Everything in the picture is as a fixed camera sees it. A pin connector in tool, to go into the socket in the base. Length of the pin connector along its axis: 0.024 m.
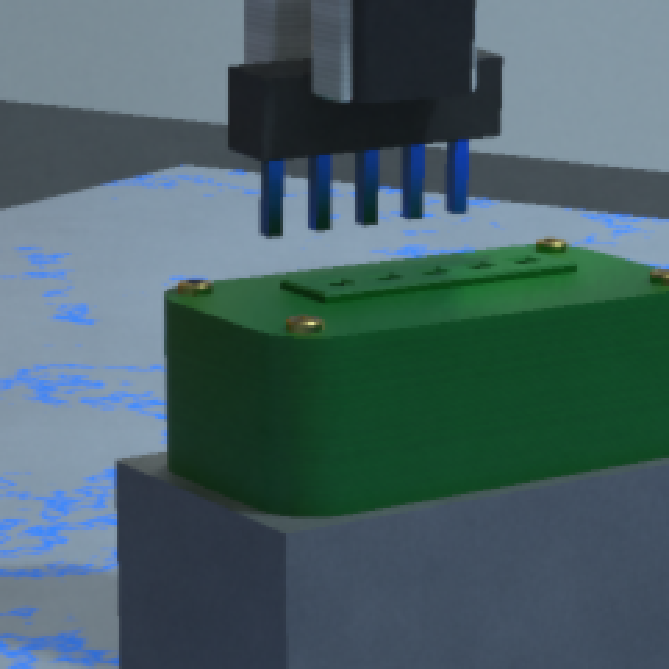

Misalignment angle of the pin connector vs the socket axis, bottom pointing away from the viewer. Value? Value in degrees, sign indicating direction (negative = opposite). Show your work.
If it were straight, the pin connector would be seen about 79° from end-on
It's seen about 76° from end-on
Its upper end leans 79 - 76 = 3° toward the viewer, so its bottom points away from the viewer
Answer: +3

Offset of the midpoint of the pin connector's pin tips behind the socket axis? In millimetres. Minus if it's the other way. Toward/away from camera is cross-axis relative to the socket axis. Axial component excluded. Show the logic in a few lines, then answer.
Bottom at [366, 223], socket at [432, 270]
Gap along the axis ≈ 4.0 mm
Pushed straight in, it lands at [366, 250]
Its miss has a component of 19.9 px away from the viewer
Scale that way ≈ 1.36 px/mm
Offset = 19.9 / 1.36 = 14.6 mm
Answer: +14.6

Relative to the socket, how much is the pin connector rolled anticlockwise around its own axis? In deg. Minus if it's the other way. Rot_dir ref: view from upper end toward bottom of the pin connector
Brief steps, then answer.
Across its bottom, its midline runs from [264, 236] to [462, 210]
Matched to the socket, that would run from [264, 236] to [462, 210]
So it's rolled about 0°
Answer: 0

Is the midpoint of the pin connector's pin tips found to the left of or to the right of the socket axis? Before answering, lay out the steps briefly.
Bottom at [366, 223], socket at [432, 270]
Gap along the axis ≈ 4.0 mm
Pushed straight in, it lands at [366, 250]
Its miss has a component of 66.3 px to the left
Scale that way ≈ 6.98 px/mm
Offset = 66.3 / 6.98 = 9.5 mm
Answer: left
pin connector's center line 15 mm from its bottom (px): [367, 122]
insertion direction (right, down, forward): [-0.04, 0.96, 0.29]
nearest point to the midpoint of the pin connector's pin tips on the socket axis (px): [432, 243]
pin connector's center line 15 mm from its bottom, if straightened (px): [365, 121]
